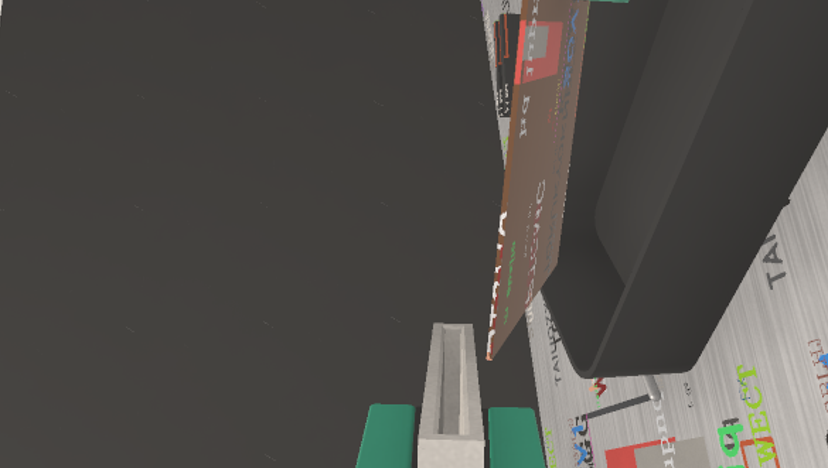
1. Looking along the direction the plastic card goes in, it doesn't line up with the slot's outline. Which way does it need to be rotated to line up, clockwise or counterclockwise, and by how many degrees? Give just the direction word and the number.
counterclockwise 18

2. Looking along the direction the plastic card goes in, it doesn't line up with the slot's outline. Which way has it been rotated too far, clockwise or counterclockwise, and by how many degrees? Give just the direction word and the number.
clockwise 18

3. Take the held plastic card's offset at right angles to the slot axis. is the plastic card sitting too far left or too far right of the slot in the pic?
too far right

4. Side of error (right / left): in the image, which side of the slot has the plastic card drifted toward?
Right

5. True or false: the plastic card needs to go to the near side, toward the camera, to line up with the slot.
True

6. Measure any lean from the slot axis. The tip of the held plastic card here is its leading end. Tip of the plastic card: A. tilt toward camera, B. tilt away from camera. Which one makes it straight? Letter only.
A

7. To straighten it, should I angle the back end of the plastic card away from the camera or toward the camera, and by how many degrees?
Away from the camera, 11 degrees

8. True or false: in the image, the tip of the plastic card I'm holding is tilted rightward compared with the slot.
False

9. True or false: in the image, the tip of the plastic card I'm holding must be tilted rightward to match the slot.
True

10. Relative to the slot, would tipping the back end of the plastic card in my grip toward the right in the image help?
No
